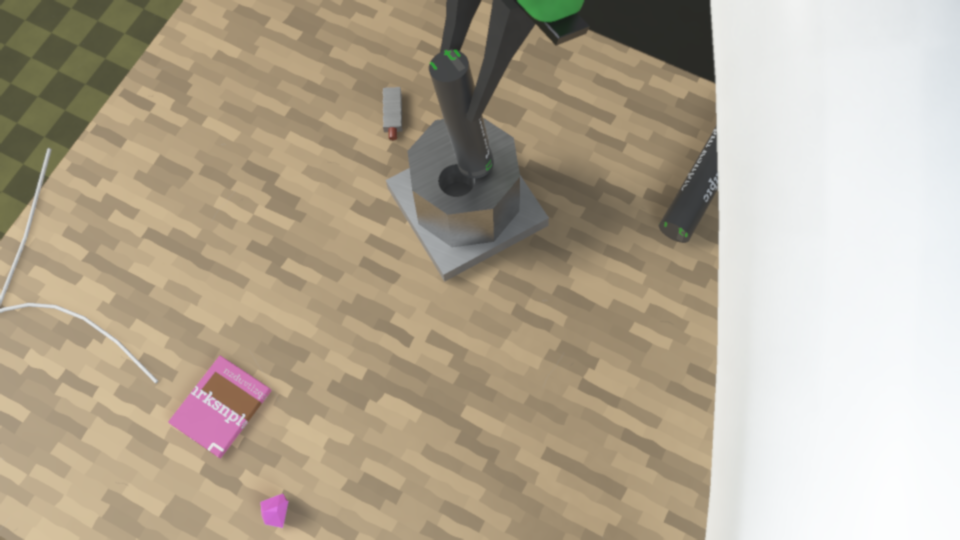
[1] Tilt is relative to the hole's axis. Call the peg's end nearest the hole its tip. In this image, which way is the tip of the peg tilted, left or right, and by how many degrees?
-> Right, 7 degrees
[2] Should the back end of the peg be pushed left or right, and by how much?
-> Right, 7°
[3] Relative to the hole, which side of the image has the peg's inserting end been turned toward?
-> Right
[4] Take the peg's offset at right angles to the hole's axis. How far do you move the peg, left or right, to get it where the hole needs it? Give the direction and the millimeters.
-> 13.2 mm left
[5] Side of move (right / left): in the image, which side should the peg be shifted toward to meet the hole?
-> Left
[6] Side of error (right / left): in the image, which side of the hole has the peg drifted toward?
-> Right
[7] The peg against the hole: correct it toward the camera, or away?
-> toward the camera
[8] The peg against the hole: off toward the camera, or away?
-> away
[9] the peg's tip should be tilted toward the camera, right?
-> no
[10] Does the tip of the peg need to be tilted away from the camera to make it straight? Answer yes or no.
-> yes
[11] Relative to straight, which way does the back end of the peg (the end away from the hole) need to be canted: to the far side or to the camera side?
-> Camera side
